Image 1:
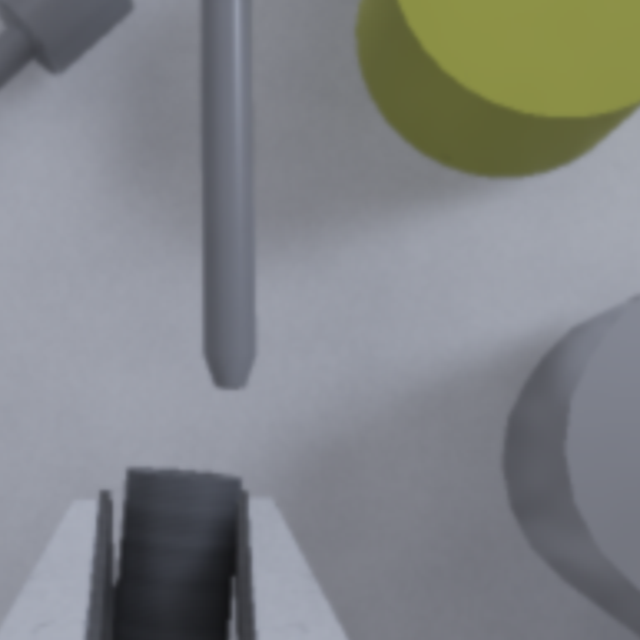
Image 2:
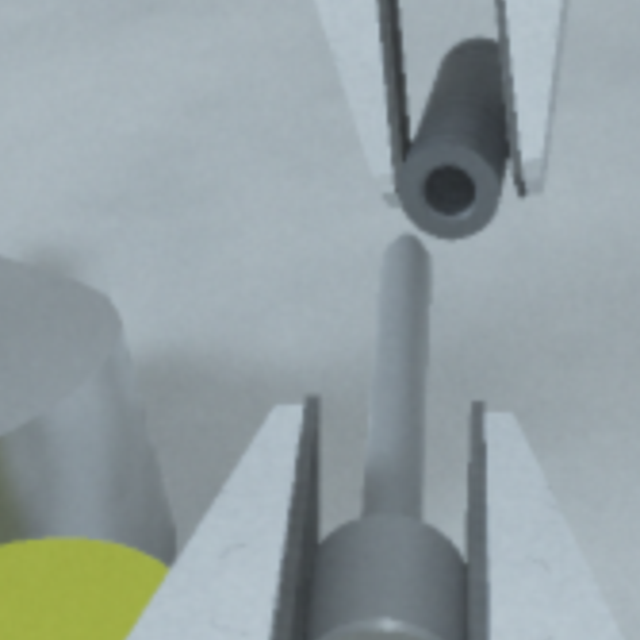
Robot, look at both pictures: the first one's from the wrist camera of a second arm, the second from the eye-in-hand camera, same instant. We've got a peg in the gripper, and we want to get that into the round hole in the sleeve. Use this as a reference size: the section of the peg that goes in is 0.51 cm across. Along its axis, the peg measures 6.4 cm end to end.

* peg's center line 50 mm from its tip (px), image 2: (389, 563)
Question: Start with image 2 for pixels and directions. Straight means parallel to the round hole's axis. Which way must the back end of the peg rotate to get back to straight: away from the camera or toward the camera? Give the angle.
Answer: Toward the camera, 4°
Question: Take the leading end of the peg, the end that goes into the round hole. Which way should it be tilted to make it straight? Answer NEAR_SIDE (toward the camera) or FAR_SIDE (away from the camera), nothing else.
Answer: FAR_SIDE
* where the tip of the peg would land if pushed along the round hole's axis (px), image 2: (417, 214)
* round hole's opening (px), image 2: (448, 192)
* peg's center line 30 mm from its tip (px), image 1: (226, 83)
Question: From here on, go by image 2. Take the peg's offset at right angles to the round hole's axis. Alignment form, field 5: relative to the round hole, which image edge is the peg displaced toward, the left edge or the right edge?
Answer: Left edge
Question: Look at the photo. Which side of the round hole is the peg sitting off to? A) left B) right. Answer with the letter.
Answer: A
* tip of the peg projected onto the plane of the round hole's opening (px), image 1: (223, 475)
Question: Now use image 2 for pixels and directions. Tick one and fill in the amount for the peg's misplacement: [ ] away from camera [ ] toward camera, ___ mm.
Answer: Away from camera, 3.4 mm
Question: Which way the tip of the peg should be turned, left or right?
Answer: It should be turned to the right.
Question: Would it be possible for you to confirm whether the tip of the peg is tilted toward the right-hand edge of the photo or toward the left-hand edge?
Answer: It is tilted toward the left-hand edge.
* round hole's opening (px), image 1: (184, 473)
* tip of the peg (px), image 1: (230, 387)
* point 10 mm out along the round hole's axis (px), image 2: (438, 231)
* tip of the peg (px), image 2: (407, 246)
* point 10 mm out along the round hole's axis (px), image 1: (192, 366)
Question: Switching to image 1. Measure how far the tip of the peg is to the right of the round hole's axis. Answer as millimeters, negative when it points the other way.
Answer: 3.7
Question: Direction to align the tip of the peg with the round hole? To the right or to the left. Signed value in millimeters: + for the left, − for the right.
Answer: 3.7
